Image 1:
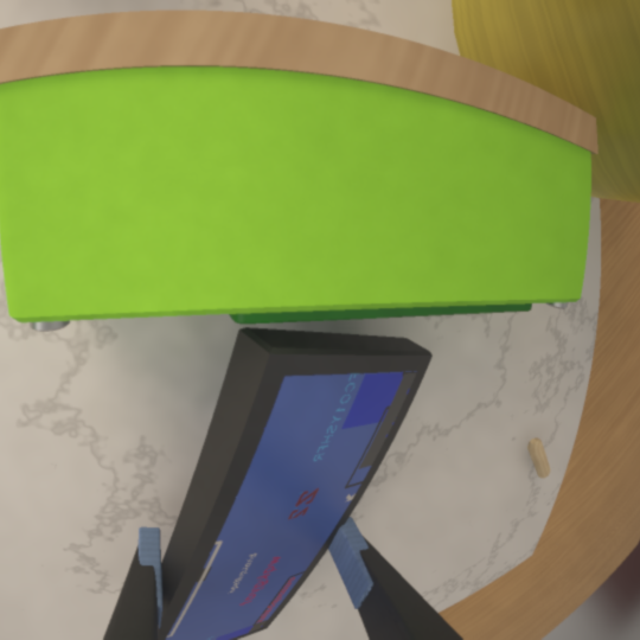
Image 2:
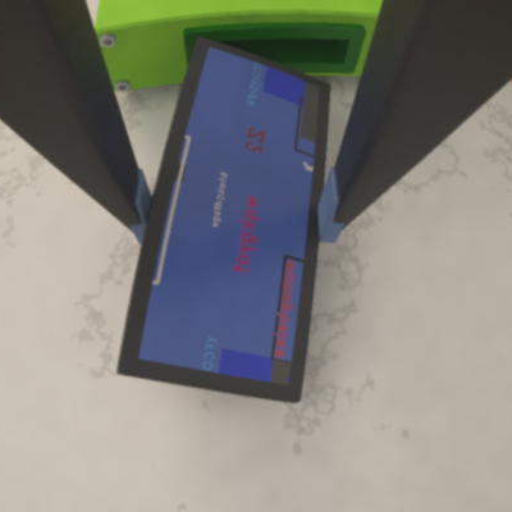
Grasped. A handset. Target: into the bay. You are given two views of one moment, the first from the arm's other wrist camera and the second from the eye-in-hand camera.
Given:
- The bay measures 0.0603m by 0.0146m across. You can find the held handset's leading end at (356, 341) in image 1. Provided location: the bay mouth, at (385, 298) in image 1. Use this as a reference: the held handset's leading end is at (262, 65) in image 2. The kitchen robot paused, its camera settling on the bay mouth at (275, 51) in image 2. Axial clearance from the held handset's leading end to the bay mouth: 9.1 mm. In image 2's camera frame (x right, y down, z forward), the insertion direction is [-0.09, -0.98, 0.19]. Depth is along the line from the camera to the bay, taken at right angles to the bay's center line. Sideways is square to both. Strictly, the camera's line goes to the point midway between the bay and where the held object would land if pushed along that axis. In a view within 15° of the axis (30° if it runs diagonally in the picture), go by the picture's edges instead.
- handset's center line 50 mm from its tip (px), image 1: (279, 513)
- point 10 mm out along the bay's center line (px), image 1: (380, 343)
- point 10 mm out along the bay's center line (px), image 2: (279, 66)
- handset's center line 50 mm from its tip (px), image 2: (245, 165)
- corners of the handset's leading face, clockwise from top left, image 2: (200, 36), (328, 83), (318, 94), (194, 50)
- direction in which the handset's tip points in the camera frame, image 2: [0.14, -0.98, 0.14]
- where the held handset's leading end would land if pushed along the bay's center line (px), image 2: (259, 51)
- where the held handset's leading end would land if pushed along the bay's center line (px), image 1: (361, 299)
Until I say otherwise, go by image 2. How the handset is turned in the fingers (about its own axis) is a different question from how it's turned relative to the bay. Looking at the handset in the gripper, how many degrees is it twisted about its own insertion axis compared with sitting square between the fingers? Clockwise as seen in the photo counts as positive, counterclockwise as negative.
20°
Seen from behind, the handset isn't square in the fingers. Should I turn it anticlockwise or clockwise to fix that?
anticlockwise
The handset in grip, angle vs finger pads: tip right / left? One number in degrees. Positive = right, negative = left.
9
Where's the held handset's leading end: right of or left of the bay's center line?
left
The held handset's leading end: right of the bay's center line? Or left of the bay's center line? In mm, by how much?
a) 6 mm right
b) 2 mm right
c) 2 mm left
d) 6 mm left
d
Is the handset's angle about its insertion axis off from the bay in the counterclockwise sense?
No.
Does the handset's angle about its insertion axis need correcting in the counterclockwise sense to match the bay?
Yes.
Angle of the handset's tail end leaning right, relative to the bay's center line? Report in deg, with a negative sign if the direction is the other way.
-14
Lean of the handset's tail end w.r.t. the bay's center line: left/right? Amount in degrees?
left, 14°
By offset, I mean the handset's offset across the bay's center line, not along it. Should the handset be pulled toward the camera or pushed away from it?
pushed
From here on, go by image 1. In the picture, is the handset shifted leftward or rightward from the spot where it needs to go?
It's shifted leftward.
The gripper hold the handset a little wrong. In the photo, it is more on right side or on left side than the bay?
Left side
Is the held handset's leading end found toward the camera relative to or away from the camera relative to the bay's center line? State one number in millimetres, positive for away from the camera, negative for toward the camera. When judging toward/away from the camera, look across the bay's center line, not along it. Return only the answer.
-4
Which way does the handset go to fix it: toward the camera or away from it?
Away from the camera, 4 mm.
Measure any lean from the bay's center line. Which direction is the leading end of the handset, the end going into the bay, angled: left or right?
right
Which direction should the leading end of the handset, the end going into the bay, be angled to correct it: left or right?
left
